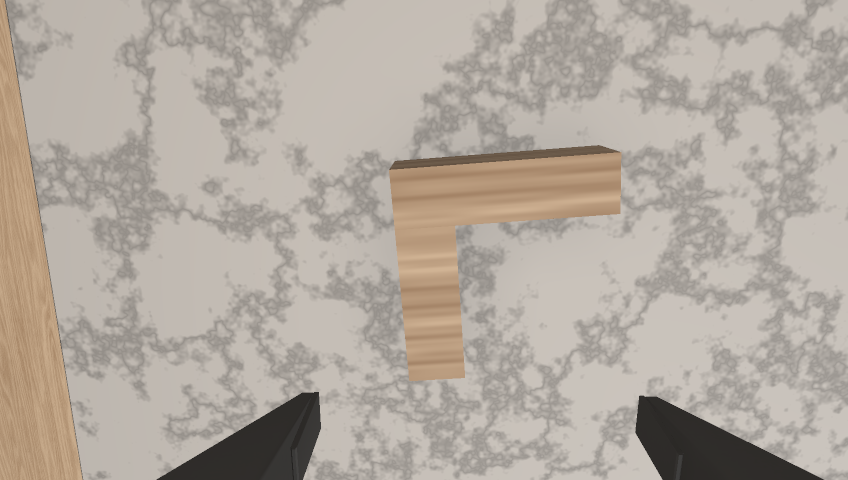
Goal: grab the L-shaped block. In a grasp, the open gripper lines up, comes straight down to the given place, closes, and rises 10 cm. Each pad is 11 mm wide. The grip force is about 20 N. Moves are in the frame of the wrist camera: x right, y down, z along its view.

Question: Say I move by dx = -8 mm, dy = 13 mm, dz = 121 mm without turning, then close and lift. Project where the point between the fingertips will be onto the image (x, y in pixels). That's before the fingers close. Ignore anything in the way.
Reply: (435, 359)

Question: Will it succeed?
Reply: Yes

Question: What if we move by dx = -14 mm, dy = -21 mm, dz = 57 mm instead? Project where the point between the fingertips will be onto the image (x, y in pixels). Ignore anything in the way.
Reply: (423, 303)

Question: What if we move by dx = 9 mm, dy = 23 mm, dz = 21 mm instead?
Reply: (499, 467)

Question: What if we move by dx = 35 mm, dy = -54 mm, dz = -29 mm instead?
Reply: (667, 189)
